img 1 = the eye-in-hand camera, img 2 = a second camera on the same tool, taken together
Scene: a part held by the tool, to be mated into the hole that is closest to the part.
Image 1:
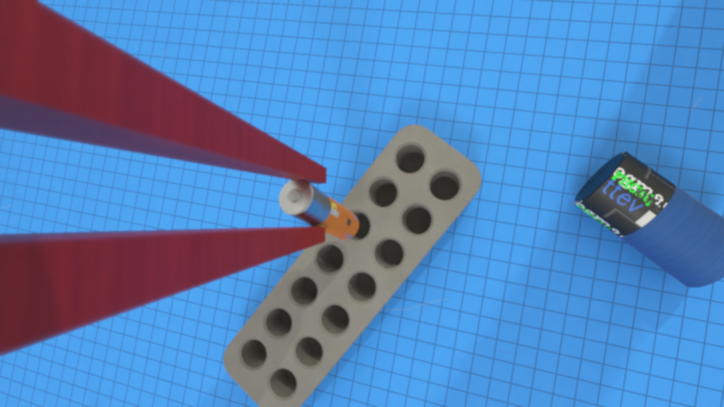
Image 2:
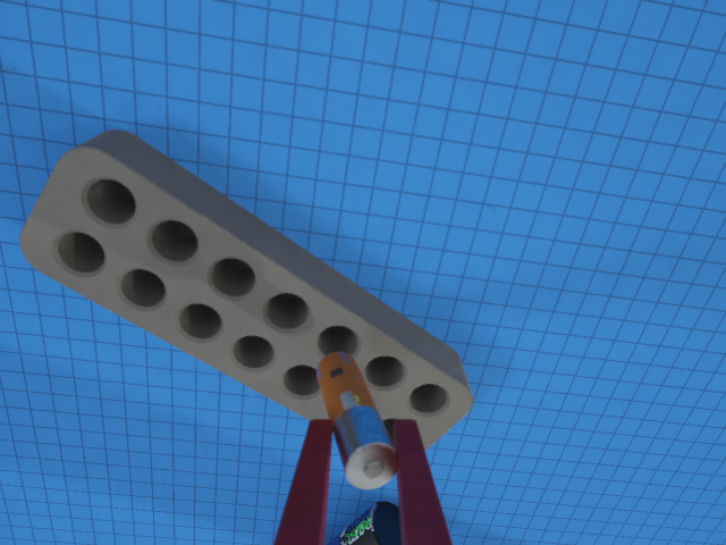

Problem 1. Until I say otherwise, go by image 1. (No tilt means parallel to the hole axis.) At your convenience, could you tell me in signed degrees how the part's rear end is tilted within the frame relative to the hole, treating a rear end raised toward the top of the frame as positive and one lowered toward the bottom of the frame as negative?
+12°
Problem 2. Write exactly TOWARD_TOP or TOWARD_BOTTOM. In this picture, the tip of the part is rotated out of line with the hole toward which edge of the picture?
TOWARD_BOTTOM
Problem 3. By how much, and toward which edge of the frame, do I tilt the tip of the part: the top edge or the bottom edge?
12° toward the top edge
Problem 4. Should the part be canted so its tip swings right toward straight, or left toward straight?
Left
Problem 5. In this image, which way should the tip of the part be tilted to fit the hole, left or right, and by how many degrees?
Left, 8 degrees
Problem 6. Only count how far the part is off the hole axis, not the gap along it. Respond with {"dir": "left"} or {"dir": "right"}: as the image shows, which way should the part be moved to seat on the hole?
{"dir": "right"}
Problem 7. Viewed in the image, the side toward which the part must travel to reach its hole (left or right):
Right
